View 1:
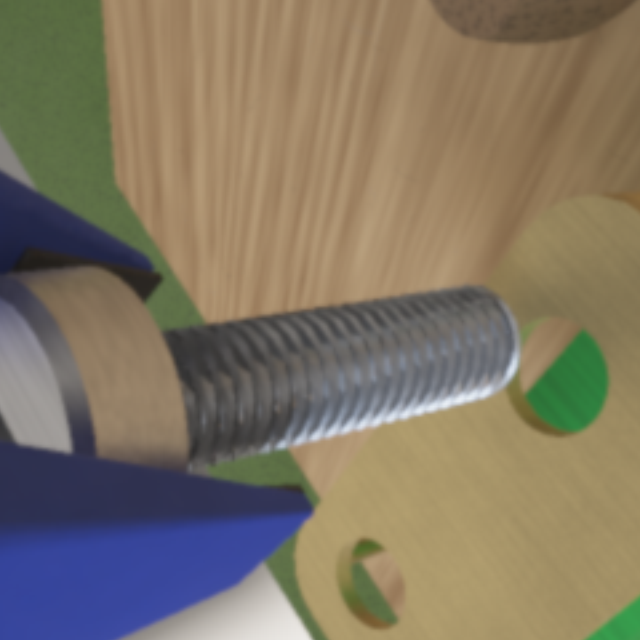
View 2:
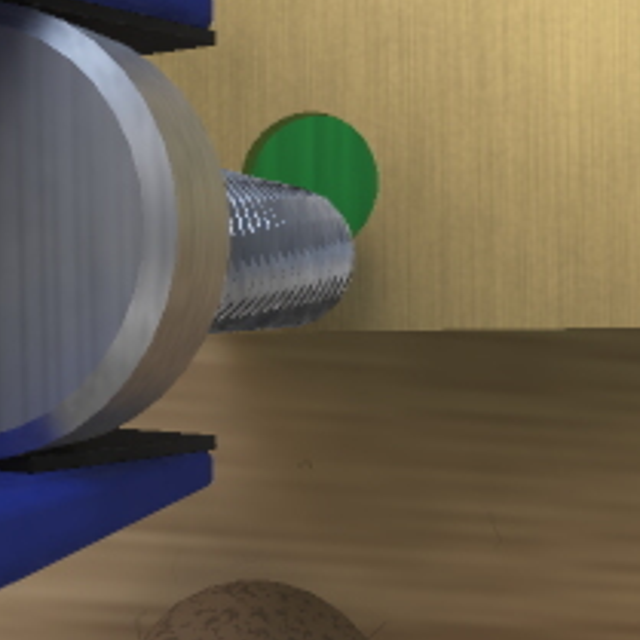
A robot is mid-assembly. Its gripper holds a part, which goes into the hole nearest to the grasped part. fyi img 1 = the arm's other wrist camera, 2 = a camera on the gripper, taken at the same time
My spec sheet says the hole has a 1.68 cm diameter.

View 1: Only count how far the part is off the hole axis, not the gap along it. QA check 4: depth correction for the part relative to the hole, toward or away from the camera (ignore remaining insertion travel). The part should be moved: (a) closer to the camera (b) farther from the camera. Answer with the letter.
a

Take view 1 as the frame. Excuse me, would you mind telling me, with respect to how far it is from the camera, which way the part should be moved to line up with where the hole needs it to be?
Nearer the camera

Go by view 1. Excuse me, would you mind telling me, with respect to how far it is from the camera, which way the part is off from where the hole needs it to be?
Too far from the camera

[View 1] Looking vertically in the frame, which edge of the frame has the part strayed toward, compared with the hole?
The top edge

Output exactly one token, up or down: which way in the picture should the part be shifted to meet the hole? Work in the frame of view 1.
down
